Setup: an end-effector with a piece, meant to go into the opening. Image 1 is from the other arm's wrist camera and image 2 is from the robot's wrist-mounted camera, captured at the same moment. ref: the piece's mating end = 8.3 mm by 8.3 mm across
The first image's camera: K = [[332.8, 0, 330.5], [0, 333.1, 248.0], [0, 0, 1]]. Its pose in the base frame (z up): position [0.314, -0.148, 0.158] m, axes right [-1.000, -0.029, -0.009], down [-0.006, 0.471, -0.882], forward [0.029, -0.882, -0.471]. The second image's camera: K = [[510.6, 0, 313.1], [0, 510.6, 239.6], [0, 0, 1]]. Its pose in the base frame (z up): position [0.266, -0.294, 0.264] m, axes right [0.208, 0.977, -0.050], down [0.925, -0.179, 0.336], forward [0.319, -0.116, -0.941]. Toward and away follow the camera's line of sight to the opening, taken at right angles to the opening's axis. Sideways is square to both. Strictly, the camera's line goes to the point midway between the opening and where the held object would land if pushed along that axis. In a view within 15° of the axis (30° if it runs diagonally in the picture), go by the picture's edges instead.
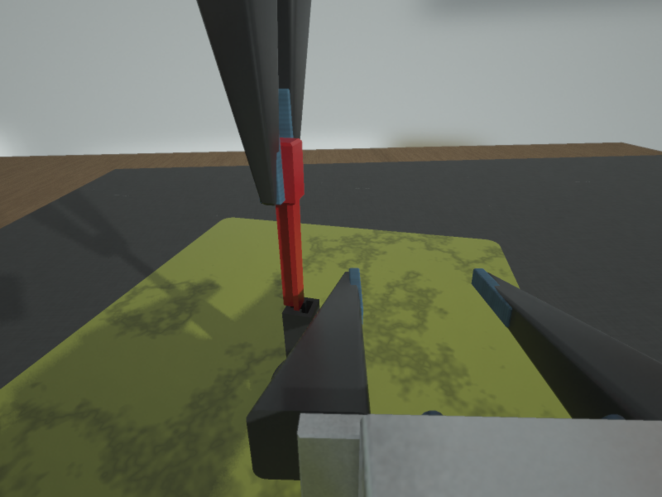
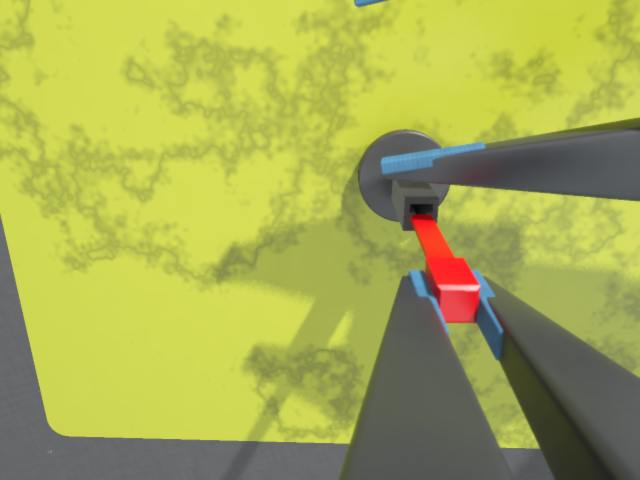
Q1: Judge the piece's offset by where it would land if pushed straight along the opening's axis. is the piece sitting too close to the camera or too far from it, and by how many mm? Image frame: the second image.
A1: too far from the camera, 3 mm
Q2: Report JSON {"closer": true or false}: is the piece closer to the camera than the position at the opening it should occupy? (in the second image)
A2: {"closer": false}
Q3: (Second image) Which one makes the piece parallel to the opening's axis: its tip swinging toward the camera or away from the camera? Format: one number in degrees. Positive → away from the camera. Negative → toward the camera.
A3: -1
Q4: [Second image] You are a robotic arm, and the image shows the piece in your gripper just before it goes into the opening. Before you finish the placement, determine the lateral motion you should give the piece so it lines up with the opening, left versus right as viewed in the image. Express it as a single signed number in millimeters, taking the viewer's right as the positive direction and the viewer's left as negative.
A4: +2 mm
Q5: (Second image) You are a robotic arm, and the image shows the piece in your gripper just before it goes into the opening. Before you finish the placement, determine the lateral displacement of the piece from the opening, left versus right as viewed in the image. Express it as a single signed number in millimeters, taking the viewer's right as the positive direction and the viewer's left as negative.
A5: -2 mm
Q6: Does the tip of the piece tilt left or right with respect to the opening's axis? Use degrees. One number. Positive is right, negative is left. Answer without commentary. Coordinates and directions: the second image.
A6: 0
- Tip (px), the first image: (293, 304)
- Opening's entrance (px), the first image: (301, 305)
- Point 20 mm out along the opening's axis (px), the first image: (298, 269)
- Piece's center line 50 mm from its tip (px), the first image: (286, 204)
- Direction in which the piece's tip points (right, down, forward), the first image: [0.00, 0.89, 0.46]
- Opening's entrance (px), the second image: (420, 215)
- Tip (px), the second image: (420, 224)
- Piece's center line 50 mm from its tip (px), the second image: (441, 270)
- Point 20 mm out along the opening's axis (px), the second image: (428, 230)
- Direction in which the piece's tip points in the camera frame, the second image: [0.06, -0.33, 0.94]
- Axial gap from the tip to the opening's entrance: 0 mm
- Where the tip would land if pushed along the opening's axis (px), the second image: (420, 224)
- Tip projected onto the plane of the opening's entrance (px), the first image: (293, 304)
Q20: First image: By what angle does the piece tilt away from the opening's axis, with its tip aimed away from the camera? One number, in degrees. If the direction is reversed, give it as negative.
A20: 0
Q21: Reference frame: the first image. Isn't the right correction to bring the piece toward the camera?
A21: Yes
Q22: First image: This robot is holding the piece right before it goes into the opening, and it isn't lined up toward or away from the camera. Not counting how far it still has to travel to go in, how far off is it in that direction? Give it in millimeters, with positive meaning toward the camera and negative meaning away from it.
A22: -1 mm
